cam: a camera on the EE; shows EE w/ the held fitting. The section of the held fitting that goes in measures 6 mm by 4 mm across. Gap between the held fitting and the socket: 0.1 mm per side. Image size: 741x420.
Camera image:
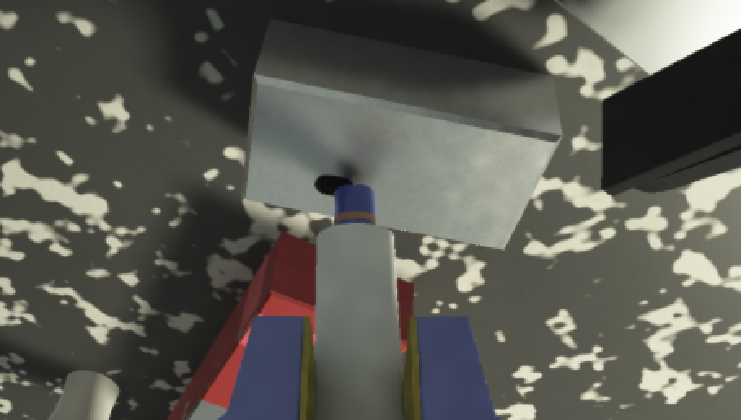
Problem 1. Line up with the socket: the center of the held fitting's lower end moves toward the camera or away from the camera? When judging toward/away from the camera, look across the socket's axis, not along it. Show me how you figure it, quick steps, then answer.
Leading end at (354, 193), socket at (334, 186)
Gap along the axis ≈ 2.3 mm
Pushed straight in, it lands at (355, 183)
Its miss has a component of 6.0 px toward the camera
Scale that way ≈ 5.0 px/mm
Offset = 6.0 / 5.0 = 1.2 mm
=> away

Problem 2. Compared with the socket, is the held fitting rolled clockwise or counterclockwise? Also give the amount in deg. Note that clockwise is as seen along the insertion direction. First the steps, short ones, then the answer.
Across its leading end, its midline runs from (334, 193) to (374, 192)
Matched to the socket, that would run from (334, 191) to (373, 195)
So it's rolled about 11° counterclockwise
=> counterclockwise, 11°

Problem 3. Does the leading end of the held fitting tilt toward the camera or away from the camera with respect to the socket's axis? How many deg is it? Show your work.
Leading end at (354, 193)
30 mm back along its center line: (357, 367)
If it were straight, that would be at (334, 357)
The difference has a component of 7.8 px away from the camera
At about 4.67 px/mm, that's 7.8 / 4.67 = 1.7 mm
Its rear end leans asin(1.7 / 30) = 3° that way, so its leading end points toward the camera
=> toward, 3°

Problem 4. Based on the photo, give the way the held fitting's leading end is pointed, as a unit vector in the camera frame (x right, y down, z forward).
[0.02, -0.80, 0.60]

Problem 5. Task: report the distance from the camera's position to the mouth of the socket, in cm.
11.4 cm

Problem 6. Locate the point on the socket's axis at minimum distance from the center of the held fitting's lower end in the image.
(333, 196)
